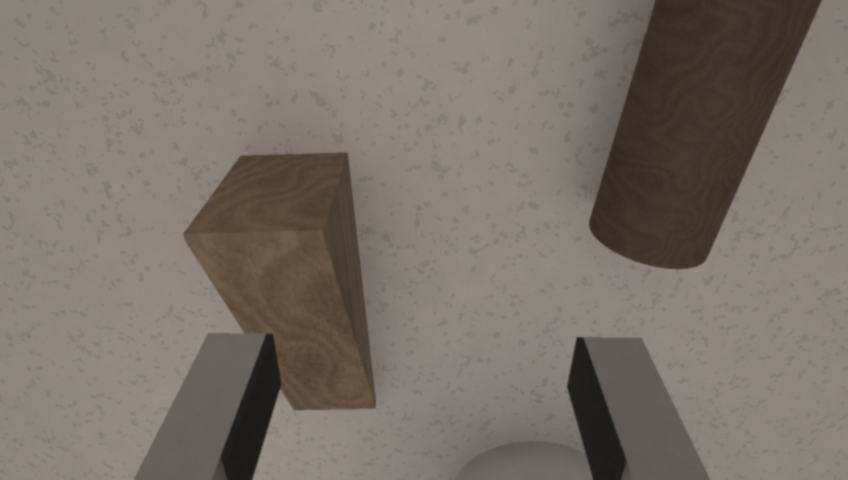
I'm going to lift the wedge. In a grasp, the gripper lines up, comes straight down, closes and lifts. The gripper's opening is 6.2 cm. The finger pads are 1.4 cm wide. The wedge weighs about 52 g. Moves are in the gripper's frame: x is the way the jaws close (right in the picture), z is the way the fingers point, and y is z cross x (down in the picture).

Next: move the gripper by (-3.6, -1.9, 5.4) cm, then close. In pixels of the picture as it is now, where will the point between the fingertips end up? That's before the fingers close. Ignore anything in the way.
(297, 169)

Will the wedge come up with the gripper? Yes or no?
Yes
